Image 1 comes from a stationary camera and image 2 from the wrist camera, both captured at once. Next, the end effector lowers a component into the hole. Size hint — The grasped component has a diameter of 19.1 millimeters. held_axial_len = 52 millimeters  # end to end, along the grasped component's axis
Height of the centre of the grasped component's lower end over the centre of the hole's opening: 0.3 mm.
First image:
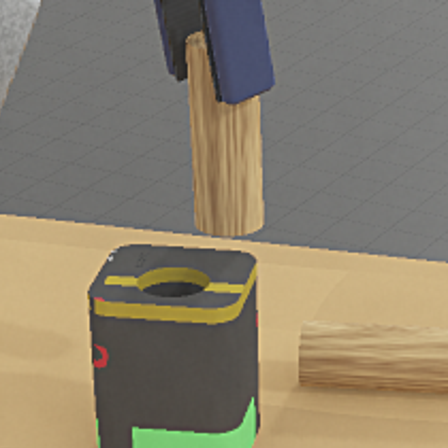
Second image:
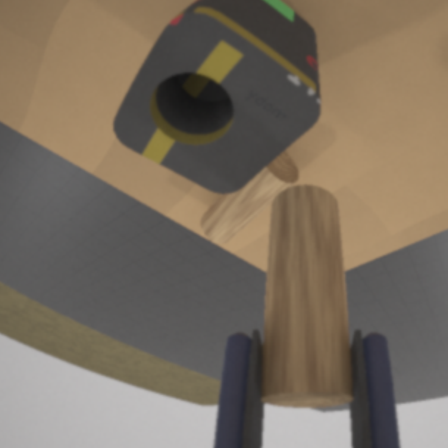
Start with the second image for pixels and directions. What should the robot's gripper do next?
Move the component 32 mm left and 27 mm closer to the camera. Then push it straight in.
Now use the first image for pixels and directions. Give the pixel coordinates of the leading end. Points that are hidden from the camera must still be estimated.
[229, 223]
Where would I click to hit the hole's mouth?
[173, 282]
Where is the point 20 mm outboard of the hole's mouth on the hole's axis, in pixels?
[170, 211]
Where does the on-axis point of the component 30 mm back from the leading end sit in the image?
[225, 120]
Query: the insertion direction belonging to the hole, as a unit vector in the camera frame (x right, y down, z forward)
[-0.01, 0.84, 0.54]
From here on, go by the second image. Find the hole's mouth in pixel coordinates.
[190, 110]
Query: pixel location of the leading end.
[304, 209]
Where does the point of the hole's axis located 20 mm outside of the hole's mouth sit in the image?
[164, 169]
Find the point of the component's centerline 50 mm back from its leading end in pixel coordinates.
[307, 390]
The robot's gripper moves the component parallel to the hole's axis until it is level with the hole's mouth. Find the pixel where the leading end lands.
[304, 208]
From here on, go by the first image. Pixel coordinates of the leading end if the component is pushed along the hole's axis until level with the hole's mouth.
[229, 224]
